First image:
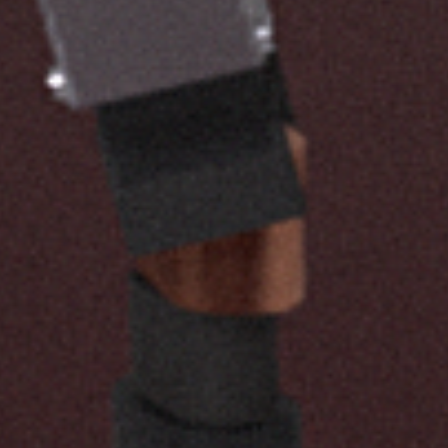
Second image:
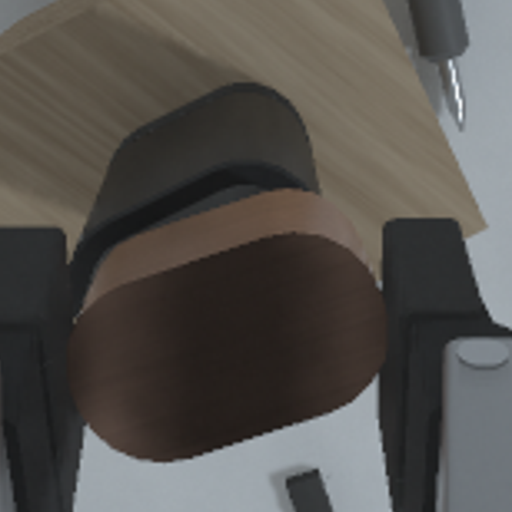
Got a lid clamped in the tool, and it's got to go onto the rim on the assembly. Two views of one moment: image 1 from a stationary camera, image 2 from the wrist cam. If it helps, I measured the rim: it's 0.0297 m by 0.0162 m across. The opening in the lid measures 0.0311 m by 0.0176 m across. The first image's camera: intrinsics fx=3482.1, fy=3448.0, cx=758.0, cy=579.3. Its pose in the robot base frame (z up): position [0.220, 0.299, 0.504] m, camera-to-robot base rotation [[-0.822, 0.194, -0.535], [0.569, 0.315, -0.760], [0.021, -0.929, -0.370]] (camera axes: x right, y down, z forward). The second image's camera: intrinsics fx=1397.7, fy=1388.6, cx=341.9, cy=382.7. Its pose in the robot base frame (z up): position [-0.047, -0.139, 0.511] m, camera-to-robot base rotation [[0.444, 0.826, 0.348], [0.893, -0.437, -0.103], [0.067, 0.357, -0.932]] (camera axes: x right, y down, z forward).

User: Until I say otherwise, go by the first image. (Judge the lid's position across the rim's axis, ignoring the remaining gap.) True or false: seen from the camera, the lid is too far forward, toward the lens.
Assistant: True
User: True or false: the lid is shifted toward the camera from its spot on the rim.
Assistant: True
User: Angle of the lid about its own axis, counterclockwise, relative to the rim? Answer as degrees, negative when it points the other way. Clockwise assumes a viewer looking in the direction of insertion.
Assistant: -8
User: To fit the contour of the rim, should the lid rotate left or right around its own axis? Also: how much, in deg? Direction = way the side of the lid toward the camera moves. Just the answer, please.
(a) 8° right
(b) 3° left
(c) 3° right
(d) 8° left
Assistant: a
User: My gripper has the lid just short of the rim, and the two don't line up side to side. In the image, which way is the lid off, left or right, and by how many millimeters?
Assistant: Right, 2.7 mm
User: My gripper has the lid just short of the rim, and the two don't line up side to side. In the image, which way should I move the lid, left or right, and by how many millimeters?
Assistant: Left, 2.7 mm
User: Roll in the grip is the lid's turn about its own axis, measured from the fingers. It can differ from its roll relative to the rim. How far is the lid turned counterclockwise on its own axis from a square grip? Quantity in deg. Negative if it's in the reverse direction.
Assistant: 18
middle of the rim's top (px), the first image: x=201, y=285
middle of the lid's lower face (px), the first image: x=219, y=283
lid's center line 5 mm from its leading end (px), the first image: x=219, y=251
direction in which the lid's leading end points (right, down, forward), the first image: [-0.07, 0.93, 0.36]
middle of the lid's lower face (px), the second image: x=230, y=291
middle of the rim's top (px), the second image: x=194, y=310
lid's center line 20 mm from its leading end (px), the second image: x=228, y=338
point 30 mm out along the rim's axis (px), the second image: x=185, y=400
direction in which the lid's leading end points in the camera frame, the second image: [-0.07, -0.31, 0.95]
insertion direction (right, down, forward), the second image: [-0.07, -0.36, 0.93]
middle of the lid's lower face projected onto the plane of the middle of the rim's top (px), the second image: x=230, y=287
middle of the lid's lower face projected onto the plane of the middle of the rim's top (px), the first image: x=219, y=292
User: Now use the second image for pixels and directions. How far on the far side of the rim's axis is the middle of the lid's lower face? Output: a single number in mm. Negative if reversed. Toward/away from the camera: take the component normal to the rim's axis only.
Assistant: -3.2
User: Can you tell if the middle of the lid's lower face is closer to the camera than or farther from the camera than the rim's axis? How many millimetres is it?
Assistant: closer, 3.2 mm
